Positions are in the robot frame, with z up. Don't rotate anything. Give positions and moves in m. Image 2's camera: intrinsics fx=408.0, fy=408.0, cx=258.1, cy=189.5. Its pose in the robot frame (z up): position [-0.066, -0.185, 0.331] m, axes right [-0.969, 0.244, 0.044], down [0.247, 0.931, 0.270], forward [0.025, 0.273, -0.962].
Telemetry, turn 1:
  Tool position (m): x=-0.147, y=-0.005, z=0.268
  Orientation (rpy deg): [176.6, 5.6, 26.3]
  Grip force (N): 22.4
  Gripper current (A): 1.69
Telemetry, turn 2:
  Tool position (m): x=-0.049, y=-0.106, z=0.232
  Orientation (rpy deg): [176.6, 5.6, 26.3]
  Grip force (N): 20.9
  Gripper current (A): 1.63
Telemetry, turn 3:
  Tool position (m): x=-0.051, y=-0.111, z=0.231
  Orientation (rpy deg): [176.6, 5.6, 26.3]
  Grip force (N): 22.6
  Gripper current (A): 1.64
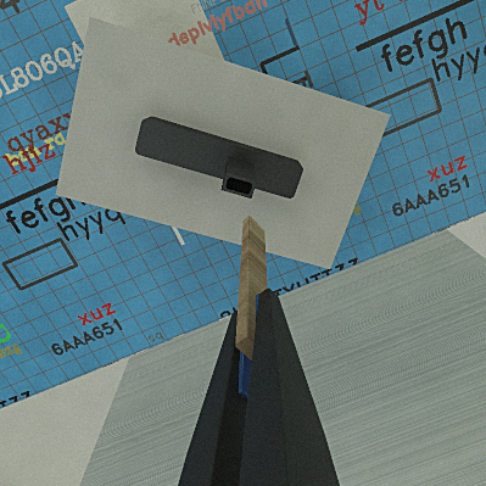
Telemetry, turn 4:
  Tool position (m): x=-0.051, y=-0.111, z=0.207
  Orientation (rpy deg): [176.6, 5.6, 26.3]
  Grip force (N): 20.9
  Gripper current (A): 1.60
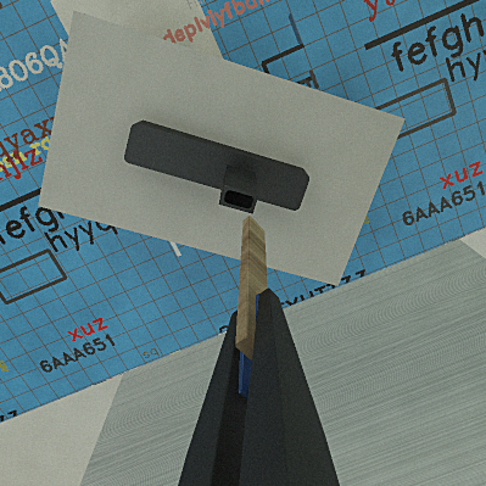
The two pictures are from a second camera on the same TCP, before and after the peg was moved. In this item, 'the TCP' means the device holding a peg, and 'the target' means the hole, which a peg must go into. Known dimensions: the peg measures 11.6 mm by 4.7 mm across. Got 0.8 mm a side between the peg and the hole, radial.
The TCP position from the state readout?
x=-0.051, y=-0.111, z=0.207
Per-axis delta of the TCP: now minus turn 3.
x=0.000, y=0.000, z=-0.024
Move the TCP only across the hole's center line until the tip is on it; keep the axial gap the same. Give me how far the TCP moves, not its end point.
x=0.004, y=-0.014, z=0.000
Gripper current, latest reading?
1.60 A
